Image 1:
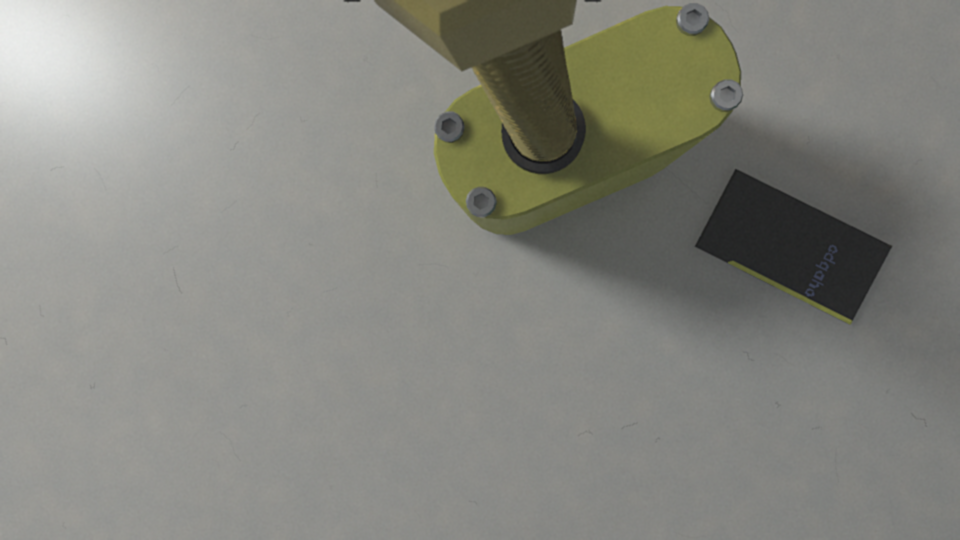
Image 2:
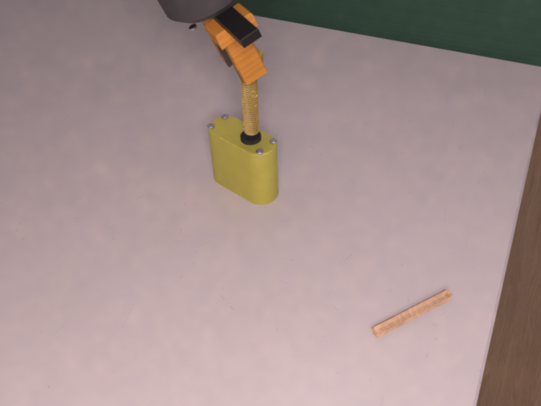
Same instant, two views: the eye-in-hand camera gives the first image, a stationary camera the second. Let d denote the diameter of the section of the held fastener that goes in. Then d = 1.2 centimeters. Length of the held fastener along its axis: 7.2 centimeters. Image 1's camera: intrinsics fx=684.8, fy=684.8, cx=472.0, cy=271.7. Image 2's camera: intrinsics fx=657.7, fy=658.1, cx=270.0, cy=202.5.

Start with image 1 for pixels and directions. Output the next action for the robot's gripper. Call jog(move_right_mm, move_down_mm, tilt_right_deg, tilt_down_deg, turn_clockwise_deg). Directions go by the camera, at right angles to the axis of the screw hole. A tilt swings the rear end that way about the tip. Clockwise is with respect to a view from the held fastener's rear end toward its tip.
jog(-0.1, -1.0, 7, 3, 0)
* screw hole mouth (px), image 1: [543, 129]
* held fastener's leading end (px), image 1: [544, 130]
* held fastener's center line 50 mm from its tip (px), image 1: [503, 14]
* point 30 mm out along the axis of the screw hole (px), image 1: [550, 85]
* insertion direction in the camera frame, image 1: [0.07, 0.01, 1.00]
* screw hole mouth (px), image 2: [250, 135]
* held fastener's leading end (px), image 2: [251, 130]
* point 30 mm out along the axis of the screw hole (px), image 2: [248, 102]
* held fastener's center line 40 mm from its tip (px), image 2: [249, 89]
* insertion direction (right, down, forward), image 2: [0.03, 0.72, 0.69]
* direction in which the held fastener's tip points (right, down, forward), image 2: [0.02, 0.63, 0.78]
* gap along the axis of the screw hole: 4.4 mm
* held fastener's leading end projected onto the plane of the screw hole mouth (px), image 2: [251, 134]
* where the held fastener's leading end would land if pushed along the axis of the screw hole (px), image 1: [543, 135]
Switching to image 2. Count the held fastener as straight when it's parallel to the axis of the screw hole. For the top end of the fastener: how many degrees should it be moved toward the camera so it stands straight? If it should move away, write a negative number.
-7.8°
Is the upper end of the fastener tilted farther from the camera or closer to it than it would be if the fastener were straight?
closer
